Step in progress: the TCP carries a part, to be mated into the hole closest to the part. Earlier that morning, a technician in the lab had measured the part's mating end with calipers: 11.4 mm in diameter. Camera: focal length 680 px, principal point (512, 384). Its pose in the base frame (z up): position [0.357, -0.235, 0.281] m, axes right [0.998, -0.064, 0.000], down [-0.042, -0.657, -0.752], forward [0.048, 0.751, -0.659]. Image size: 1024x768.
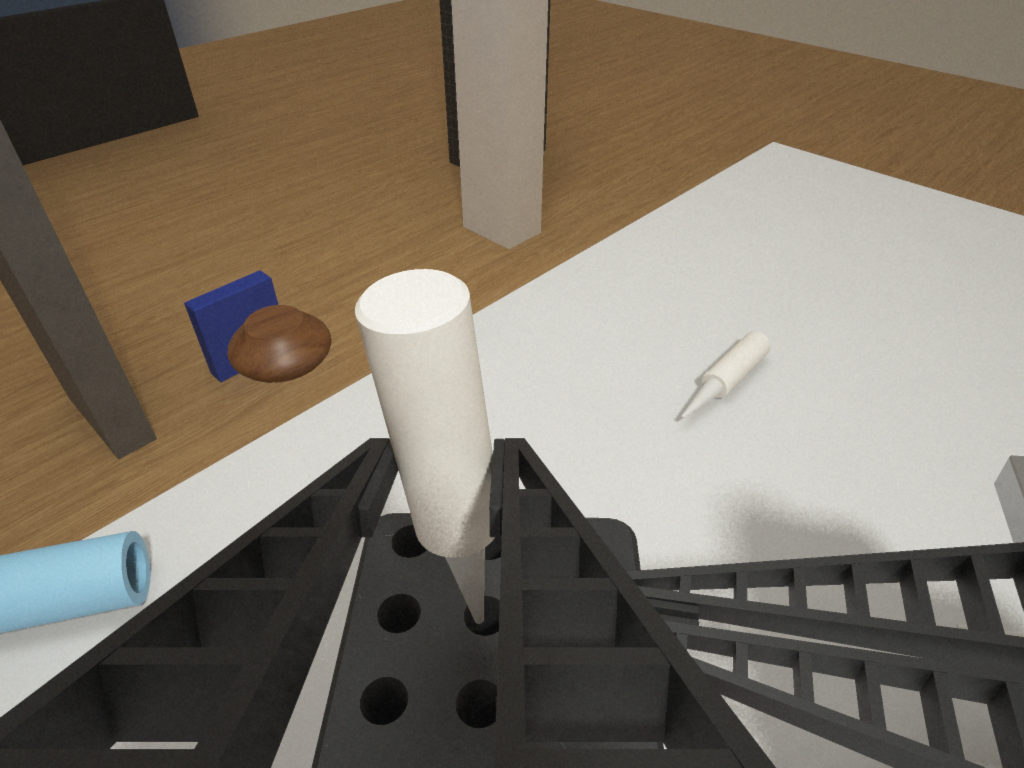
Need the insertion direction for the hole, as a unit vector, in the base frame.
[0.00, 0.00, -1.00]

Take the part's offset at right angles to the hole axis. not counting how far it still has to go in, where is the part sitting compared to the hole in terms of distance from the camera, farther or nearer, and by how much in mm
nearer, 7.6 mm

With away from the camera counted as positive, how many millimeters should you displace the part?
7.6 mm

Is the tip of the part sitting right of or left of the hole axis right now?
Left

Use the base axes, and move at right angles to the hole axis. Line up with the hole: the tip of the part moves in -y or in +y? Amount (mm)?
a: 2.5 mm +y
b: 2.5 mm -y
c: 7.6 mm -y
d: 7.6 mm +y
d

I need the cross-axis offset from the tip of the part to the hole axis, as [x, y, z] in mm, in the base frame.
[1.5, 7.6, 0.0]

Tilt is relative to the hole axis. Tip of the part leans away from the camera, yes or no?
No
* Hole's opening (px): (485, 615)
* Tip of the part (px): (479, 619)
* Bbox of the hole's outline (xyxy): [463, 596, 507, 635]
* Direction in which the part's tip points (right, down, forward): [0.08, 0.77, 0.63]
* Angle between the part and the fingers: 67°
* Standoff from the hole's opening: 11.3 mm
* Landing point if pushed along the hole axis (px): (480, 642)
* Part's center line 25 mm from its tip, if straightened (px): (475, 562)
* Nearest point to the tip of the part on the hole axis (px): (484, 592)
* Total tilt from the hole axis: 5°
